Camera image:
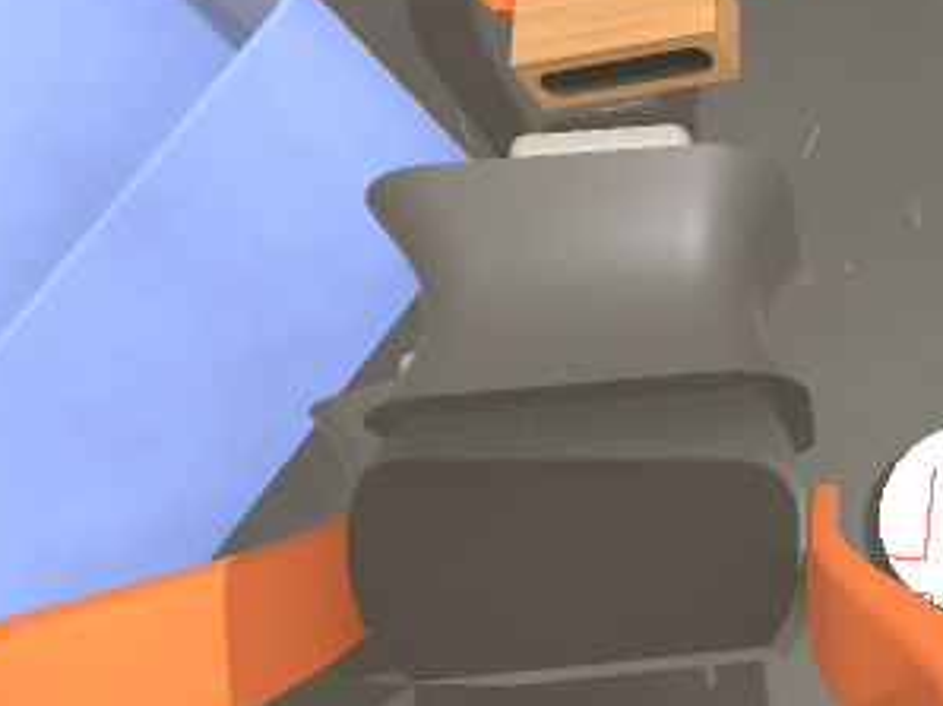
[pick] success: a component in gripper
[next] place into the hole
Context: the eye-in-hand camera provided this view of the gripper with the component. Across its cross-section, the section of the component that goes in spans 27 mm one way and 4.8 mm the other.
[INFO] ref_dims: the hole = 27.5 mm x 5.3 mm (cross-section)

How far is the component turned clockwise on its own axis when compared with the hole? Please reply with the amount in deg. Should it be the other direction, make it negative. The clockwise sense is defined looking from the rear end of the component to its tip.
12
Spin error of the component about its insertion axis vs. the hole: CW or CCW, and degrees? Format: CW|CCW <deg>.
CW 12
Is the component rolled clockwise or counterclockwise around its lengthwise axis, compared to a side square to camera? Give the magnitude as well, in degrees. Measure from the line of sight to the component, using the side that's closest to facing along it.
13 degrees counterclockwise
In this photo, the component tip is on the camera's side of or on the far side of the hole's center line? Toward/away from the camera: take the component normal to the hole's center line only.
far side
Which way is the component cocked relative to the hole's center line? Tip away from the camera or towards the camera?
towards
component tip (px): (601, 139)
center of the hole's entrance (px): (625, 72)
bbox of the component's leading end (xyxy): [511, 123, 687, 154]
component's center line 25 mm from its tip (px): (608, 292)
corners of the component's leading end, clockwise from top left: (511, 136), (682, 123), (687, 141), (522, 154)
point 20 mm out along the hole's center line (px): (619, 188)
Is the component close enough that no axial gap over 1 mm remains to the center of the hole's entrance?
no
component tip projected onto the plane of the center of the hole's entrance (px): (604, 87)
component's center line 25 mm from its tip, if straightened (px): (593, 288)
